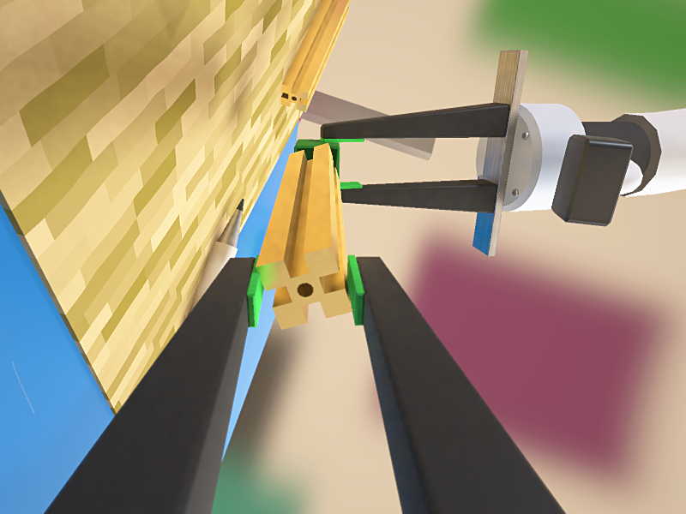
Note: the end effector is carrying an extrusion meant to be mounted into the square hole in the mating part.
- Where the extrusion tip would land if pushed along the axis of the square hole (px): x=315, y=161
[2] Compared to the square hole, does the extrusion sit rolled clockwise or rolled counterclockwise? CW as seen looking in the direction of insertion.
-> Counterclockwise
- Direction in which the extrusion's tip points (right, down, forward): [-0.03, -0.44, 0.90]
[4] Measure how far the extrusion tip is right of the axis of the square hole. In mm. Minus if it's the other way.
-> -0.5
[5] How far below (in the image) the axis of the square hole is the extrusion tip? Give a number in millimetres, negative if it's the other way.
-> -4.1
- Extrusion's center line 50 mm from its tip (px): x=312, y=199
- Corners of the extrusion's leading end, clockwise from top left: x=289, y=153, x=328, y=142, x=339, y=180, x=302, y=191
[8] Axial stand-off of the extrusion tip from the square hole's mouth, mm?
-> Can't tell exactly when looking along the axis: probably 7 to 34 mm. A side view would help.
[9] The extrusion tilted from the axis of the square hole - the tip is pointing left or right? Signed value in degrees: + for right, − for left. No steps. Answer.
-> 0
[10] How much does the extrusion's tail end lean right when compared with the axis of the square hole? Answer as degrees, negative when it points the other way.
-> 0
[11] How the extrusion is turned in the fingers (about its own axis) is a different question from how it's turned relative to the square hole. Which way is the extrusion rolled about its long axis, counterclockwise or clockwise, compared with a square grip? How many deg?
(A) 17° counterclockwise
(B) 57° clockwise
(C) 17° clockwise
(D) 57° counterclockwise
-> A
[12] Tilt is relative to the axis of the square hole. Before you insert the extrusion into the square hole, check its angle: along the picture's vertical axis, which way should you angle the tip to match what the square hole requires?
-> Down
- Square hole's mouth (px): x=316, y=168
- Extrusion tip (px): x=315, y=167
